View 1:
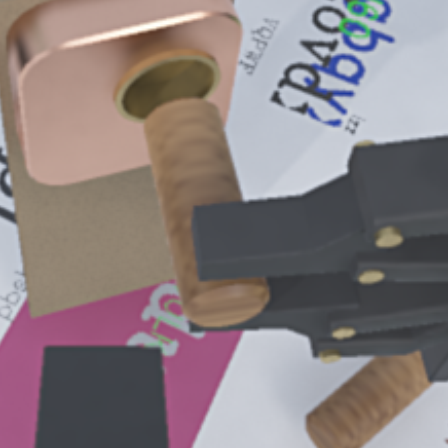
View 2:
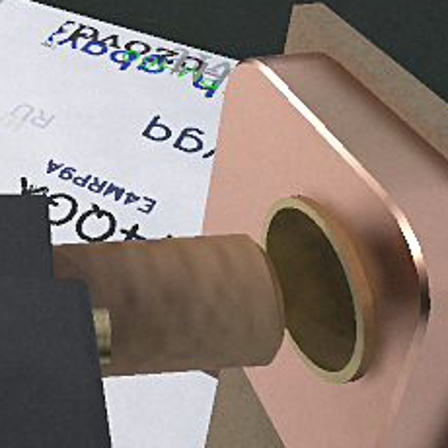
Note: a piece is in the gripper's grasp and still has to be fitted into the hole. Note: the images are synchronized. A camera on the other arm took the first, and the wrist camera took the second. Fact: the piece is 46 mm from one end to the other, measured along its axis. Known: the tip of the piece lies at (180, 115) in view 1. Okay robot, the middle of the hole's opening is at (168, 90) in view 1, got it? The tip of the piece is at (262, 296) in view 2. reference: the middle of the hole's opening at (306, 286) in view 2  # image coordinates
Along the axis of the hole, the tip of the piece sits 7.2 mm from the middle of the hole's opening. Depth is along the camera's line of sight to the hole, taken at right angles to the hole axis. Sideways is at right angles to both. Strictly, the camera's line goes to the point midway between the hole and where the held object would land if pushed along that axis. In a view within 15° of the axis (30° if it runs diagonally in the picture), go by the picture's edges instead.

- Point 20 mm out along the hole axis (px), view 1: (197, 163)
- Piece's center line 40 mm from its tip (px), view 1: (220, 281)
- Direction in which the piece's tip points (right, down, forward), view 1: [-0.16, -0.78, 0.61]
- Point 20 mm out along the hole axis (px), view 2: (178, 309)
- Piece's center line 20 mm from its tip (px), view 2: (125, 305)
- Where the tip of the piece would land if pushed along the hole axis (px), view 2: (308, 288)
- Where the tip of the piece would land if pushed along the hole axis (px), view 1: (170, 90)

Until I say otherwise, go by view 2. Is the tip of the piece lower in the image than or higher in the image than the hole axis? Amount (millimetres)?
Lower, 0.3 mm

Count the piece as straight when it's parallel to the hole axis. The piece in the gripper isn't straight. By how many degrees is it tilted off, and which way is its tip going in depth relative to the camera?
4°, tip toward the camera

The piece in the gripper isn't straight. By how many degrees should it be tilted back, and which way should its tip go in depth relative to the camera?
4°, tip away from the camera

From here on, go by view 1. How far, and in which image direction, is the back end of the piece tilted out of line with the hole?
7° to the left
